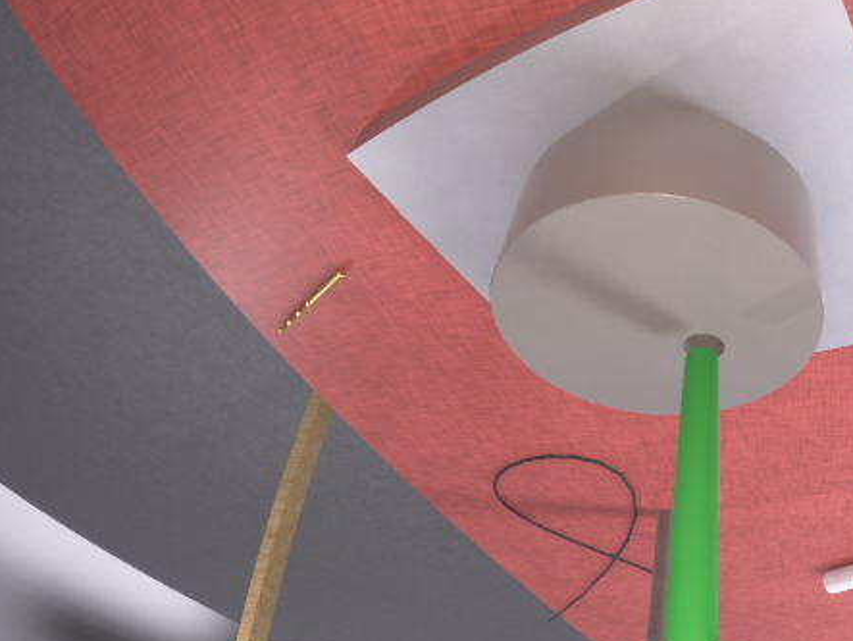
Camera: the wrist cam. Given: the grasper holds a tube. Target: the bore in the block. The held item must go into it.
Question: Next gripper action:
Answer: Swing the tube's back end 22° farther from the camera, pivoting on its tip. Shift the tube 0.0037 m farther from the camera. Then guide it straight in.

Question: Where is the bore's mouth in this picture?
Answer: (703, 347)

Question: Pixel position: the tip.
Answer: (701, 361)

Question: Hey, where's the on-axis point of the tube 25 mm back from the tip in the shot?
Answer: (699, 414)

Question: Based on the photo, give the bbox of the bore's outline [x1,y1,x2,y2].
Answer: [682, 333, 724, 360]

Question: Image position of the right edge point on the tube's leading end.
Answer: (719, 362)

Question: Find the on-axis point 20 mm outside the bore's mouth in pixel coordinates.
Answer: (700, 404)

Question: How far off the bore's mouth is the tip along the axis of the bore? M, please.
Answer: 0.0081 m

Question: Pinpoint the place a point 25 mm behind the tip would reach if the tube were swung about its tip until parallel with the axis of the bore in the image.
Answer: (696, 439)

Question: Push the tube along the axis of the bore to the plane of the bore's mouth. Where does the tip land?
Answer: (703, 339)
